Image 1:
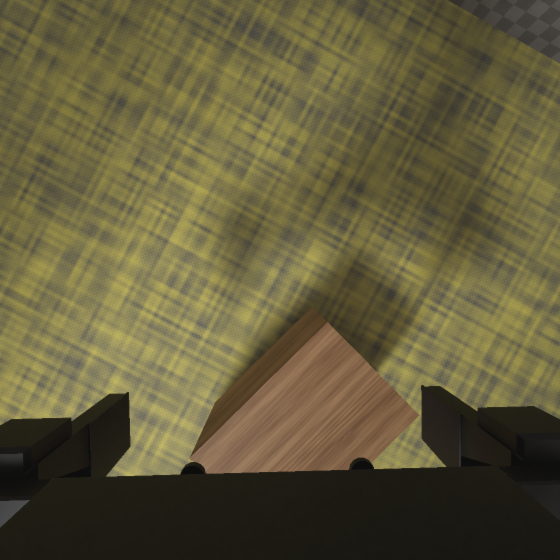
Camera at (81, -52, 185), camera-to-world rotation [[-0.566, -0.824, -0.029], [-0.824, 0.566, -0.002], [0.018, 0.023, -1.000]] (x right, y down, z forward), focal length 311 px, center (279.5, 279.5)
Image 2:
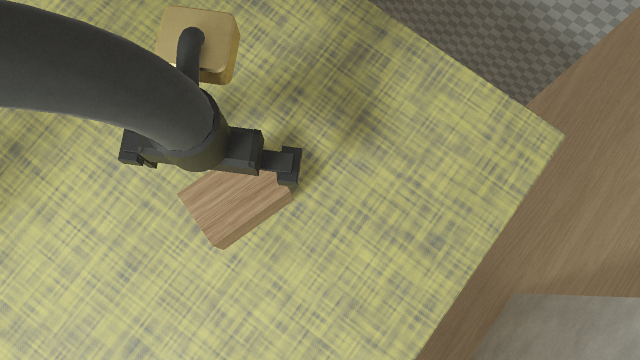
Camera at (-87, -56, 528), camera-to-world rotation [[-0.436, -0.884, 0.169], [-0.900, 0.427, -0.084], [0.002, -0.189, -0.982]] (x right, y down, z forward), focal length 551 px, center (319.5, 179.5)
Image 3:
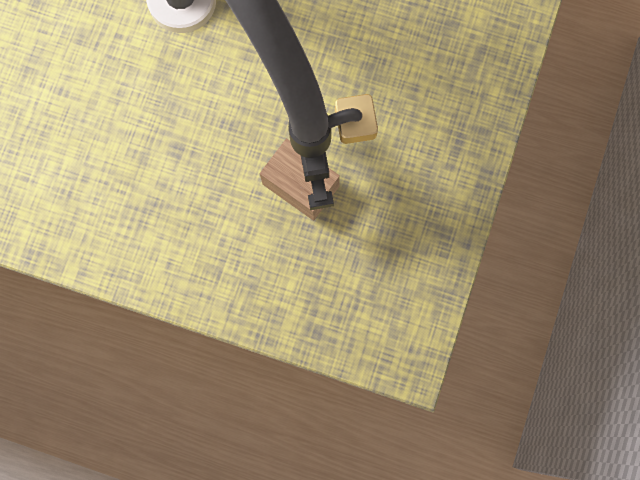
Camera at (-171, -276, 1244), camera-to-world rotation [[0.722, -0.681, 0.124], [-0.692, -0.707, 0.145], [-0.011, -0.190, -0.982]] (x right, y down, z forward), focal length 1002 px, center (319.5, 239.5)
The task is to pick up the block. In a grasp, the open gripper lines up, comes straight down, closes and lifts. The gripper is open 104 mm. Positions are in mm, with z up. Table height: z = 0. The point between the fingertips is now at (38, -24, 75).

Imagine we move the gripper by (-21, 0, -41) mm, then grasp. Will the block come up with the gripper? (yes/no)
yes

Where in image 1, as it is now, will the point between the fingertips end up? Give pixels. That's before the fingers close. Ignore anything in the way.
(299, 412)

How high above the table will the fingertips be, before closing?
34 mm

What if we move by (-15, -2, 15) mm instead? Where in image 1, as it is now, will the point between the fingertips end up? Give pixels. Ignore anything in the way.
(309, 473)

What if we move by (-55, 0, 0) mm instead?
(363, 538)

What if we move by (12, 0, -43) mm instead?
(262, 356)

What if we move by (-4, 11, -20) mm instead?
(260, 416)

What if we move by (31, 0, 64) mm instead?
(163, 447)

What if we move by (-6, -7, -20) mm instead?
(298, 396)

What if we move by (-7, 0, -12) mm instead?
(286, 416)

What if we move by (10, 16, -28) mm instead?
(235, 388)
